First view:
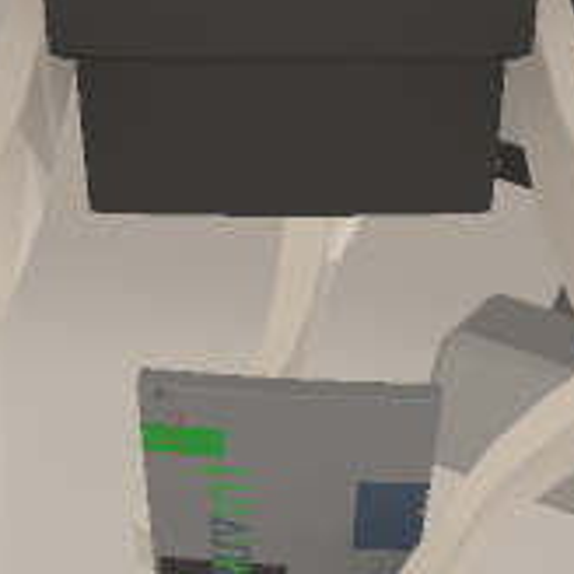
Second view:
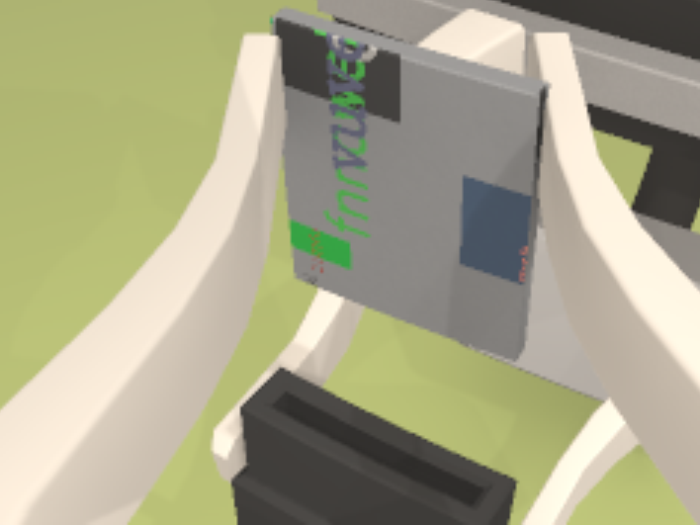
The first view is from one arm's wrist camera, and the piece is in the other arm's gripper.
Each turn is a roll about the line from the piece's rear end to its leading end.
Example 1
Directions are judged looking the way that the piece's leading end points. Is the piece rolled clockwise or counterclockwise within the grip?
Clockwise
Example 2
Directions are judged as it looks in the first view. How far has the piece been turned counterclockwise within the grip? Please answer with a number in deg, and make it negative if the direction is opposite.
28.0
